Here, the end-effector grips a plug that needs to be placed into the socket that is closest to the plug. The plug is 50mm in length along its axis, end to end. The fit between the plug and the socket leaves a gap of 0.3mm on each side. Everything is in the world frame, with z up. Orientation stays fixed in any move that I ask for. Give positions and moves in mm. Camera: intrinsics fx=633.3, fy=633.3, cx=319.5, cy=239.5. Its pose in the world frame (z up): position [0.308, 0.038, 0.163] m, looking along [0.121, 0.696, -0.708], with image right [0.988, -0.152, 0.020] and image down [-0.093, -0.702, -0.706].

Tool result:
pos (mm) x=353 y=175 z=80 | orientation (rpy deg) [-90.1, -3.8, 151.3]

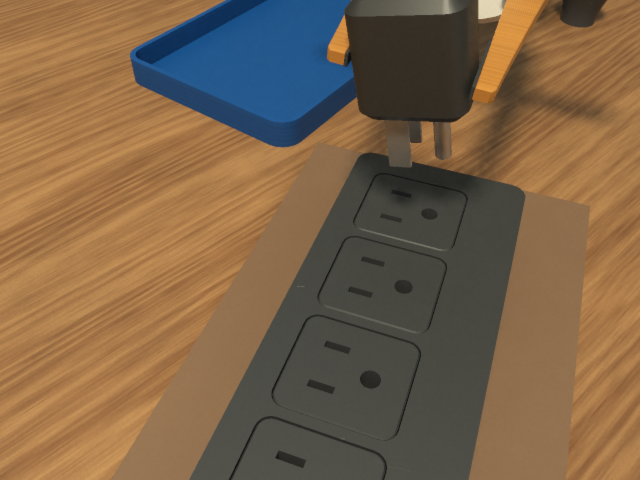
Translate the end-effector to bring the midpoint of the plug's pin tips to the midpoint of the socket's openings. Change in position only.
x=1 y=4 z=-25

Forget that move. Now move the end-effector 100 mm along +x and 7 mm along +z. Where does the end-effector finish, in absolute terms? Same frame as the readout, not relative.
x=453 y=175 z=87
